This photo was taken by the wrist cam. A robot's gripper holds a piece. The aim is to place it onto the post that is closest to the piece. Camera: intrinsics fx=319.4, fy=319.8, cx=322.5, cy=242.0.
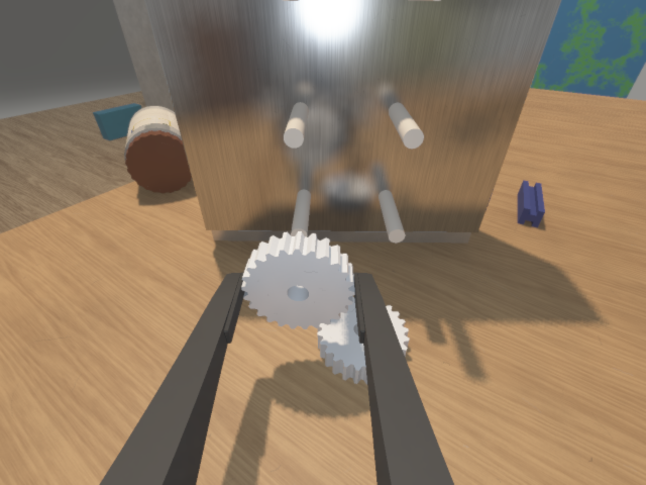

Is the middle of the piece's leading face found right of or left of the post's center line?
right

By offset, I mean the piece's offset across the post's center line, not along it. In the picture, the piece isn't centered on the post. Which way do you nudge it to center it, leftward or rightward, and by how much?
Leftward, 3.2 mm

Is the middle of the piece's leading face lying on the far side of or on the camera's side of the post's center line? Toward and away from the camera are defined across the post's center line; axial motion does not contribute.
camera's side

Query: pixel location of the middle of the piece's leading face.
(300, 274)

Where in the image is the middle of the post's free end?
(298, 235)

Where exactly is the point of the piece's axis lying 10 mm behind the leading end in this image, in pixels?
(298, 290)

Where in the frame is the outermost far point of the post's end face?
(298, 241)

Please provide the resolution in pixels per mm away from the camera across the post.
1.4

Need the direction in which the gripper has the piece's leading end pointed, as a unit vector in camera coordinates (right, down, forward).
[0.03, -0.60, 0.80]

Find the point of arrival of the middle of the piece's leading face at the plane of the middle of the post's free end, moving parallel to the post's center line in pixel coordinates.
(305, 228)

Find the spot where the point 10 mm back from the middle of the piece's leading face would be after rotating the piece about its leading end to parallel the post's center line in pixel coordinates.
(298, 290)

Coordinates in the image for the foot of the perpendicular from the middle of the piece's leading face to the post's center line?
(292, 282)
